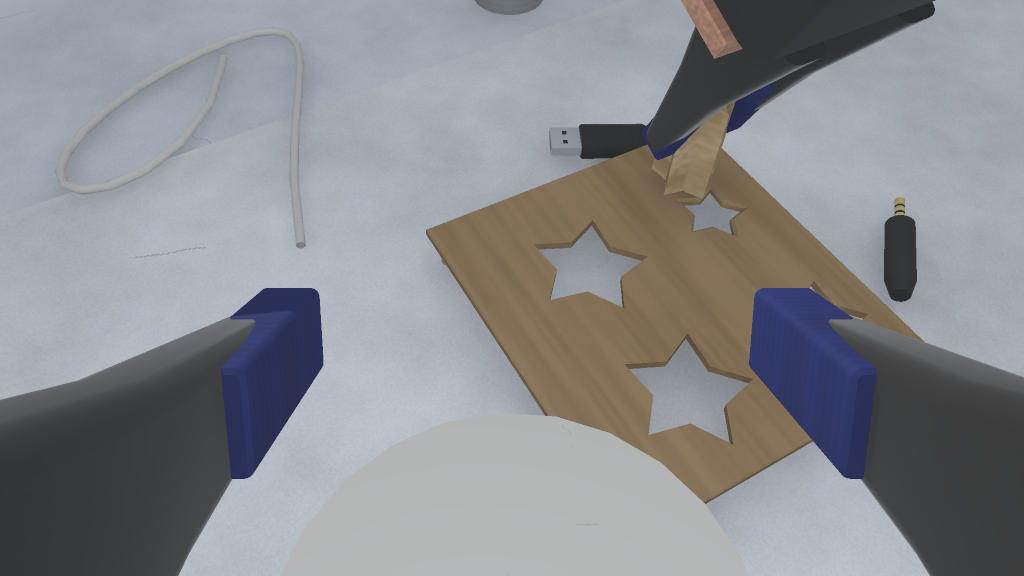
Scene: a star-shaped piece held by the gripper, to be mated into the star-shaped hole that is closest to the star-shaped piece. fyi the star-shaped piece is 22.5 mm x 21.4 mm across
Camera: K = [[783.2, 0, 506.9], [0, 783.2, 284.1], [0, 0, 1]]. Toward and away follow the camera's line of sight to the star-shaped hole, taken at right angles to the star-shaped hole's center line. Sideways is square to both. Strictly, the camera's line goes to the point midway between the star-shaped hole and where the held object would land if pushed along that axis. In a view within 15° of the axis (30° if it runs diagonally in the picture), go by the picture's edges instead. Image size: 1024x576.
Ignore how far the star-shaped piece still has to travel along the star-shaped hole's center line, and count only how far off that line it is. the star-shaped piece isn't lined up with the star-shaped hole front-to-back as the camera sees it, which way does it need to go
forward, toward the camera
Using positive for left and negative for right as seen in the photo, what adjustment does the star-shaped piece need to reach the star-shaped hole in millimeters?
-13.9 mm
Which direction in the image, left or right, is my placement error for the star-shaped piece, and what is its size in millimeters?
Left, 13.9 mm
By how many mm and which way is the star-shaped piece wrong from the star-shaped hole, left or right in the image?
13.9 mm left
